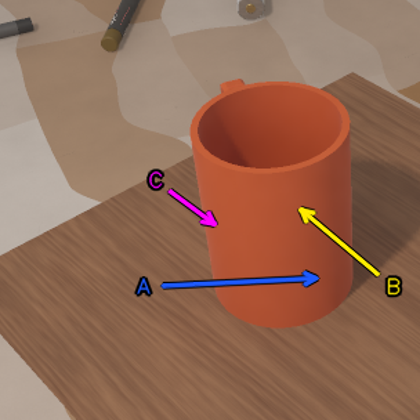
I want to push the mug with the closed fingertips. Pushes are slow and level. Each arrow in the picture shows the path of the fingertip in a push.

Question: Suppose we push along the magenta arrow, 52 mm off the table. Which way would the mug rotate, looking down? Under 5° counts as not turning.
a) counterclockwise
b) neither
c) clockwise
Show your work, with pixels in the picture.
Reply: The push goes from (170, 191) to (214, 223).
In the picture, it goes mostly right.
The center of mass is at (274, 207). Projected to the push's height, it's at (272, 193).
The push's line passes below the center of mass.
Pushing right, below the center of mass, turns it counterclockwise.
Answer: a
